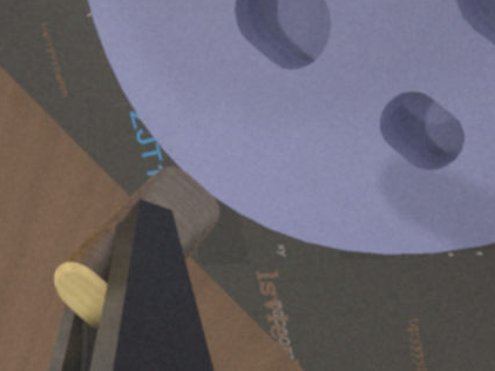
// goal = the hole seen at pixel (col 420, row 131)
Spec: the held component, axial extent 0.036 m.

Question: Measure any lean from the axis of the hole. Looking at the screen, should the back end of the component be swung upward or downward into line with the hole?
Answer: upward

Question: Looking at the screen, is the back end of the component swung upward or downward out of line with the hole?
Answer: downward

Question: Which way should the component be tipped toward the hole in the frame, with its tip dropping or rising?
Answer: dropping

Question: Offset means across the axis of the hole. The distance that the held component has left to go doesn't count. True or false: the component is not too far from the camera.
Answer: False

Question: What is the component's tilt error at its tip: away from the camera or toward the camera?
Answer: The tip is off by 6° away from the camera.

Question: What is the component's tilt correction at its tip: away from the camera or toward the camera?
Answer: The tip needs 6° toward the camera.

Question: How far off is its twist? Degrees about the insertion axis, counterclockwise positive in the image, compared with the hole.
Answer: -8
